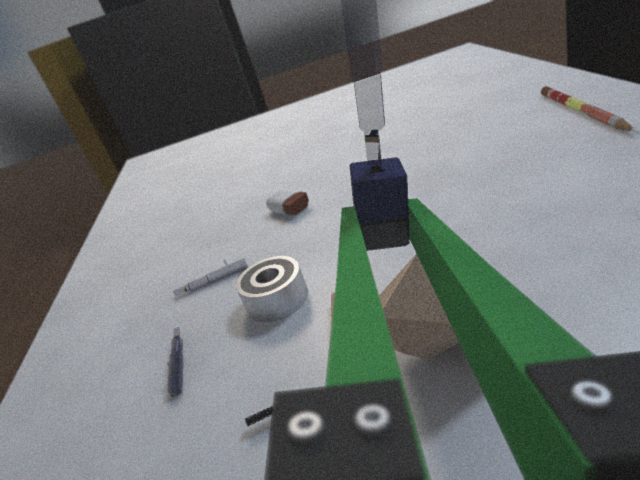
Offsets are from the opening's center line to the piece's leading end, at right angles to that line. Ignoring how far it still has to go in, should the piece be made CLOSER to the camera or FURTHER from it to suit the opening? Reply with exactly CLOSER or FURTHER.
CLOSER
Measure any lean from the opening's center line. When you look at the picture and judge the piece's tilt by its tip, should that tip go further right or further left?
The tip should go further left.
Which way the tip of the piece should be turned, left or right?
It should be turned to the left.
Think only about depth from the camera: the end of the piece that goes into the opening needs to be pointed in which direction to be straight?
Toward the camera
